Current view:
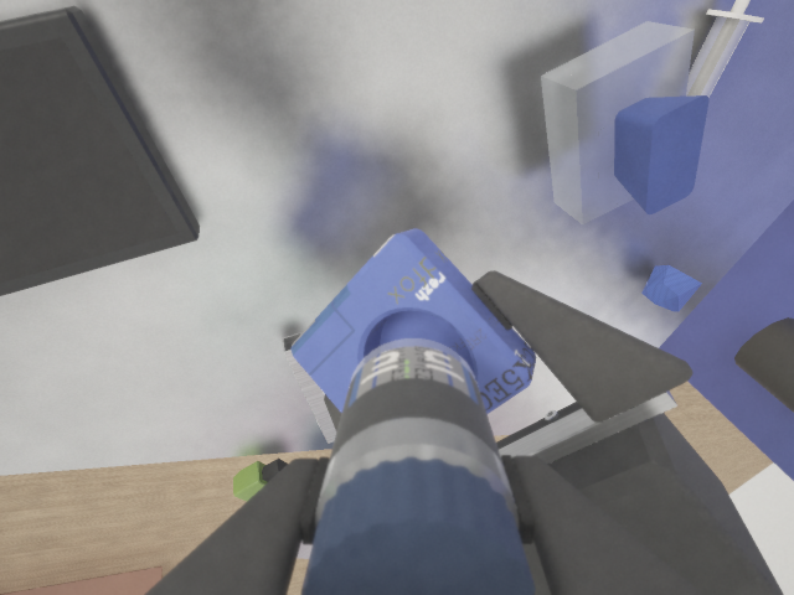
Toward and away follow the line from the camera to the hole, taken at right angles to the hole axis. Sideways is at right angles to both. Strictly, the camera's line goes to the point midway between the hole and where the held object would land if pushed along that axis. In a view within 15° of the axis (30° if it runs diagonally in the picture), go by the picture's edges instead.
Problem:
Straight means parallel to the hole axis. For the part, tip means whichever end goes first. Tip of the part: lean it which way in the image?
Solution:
Right
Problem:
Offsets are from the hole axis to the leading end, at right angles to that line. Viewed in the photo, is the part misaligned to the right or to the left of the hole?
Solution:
Right
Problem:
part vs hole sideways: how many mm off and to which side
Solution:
4 mm, right
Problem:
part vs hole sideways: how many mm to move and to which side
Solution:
4 mm, left
